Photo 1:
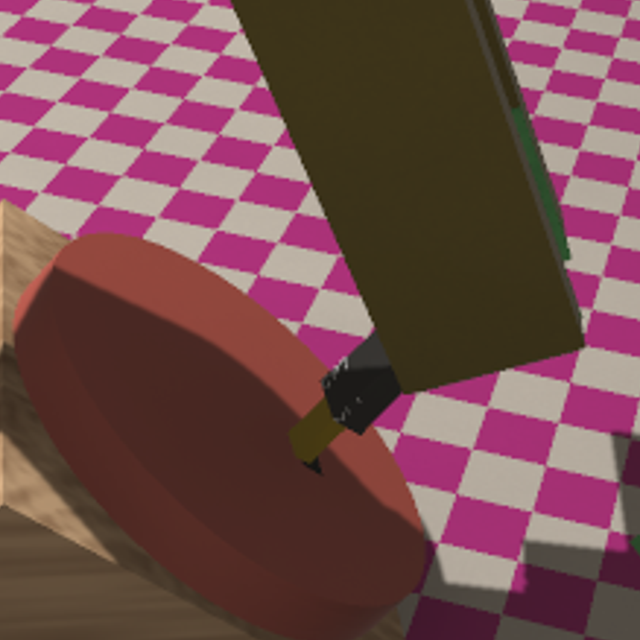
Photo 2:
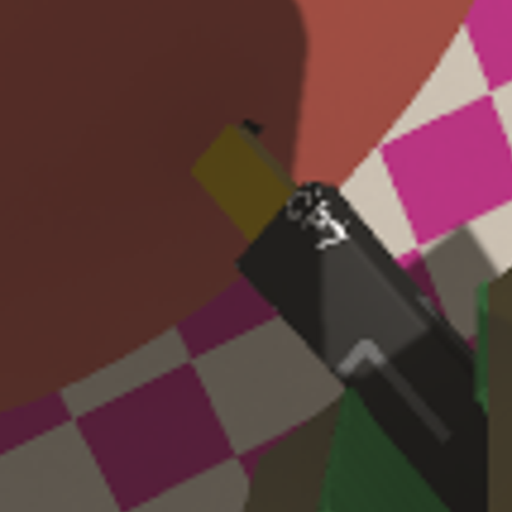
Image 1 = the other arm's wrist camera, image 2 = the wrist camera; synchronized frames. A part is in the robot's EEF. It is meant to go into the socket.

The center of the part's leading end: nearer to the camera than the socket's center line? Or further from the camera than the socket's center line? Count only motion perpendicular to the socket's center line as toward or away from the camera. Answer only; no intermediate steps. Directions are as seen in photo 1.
nearer
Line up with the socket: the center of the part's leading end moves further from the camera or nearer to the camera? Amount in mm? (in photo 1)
further, 1.1 mm
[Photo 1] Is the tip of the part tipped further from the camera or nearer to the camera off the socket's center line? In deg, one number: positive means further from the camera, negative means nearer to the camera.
0
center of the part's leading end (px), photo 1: (298, 448)
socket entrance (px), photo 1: (309, 456)
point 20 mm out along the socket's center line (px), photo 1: (424, 344)
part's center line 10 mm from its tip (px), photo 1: (355, 393)
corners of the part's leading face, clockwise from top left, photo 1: (287, 432), (301, 440), (308, 464), (295, 456)
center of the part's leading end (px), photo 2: (217, 148)
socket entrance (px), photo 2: (229, 150)
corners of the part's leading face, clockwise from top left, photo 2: (229, 123), (245, 126), (206, 172), (189, 170)
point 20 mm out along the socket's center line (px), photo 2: (416, 365)
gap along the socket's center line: 0.2 mm
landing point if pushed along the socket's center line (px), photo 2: (216, 146)
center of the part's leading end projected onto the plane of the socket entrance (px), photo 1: (297, 449)
